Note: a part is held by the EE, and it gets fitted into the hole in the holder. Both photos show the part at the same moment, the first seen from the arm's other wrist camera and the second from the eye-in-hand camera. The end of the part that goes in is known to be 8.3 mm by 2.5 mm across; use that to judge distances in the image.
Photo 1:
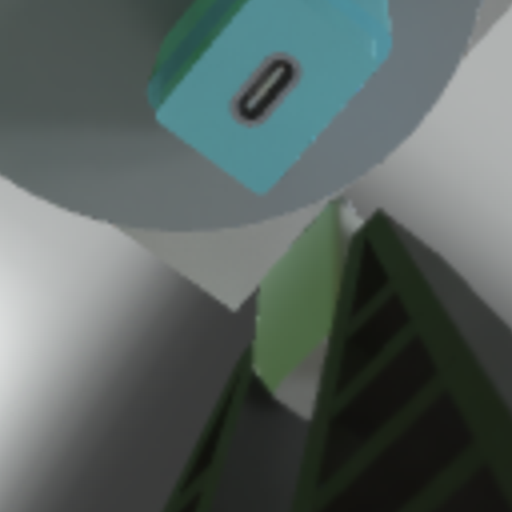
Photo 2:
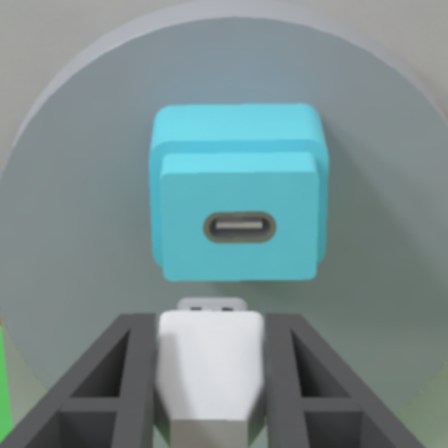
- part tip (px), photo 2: (212, 306)
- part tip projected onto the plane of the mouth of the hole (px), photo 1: (323, 95)
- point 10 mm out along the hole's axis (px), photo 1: (261, 119)
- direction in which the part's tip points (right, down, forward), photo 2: [0.01, -0.49, 0.87]
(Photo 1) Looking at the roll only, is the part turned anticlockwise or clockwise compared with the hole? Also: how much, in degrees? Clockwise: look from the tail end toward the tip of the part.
1 deg clockwise
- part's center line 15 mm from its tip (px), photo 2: (210, 368)
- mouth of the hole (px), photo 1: (265, 89)
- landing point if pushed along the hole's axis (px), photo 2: (213, 189)
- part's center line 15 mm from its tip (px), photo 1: (320, 298)
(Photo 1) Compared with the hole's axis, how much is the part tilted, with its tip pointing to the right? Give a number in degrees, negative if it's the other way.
0
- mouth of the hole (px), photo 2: (239, 227)
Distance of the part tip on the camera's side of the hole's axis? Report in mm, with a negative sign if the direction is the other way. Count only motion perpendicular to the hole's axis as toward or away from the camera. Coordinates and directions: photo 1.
-0.2
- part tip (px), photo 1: (321, 228)
